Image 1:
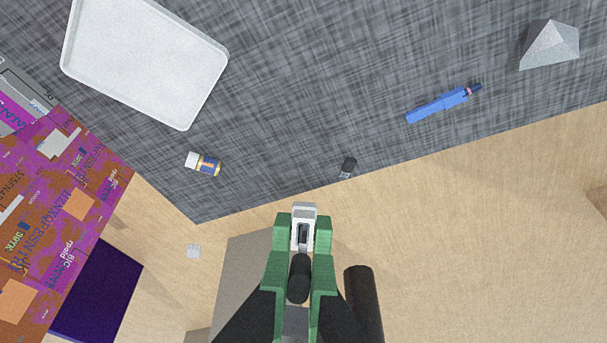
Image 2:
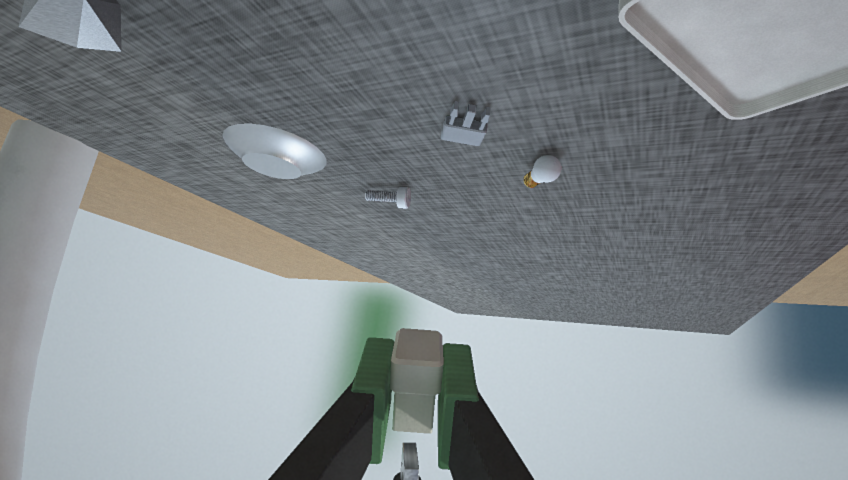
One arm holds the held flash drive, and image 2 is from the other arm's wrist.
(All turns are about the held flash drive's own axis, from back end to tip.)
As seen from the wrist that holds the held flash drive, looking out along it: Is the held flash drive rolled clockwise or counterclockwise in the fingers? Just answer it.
clockwise
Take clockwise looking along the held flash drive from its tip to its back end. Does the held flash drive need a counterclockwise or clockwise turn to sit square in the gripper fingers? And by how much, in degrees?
clockwise, 7 deg
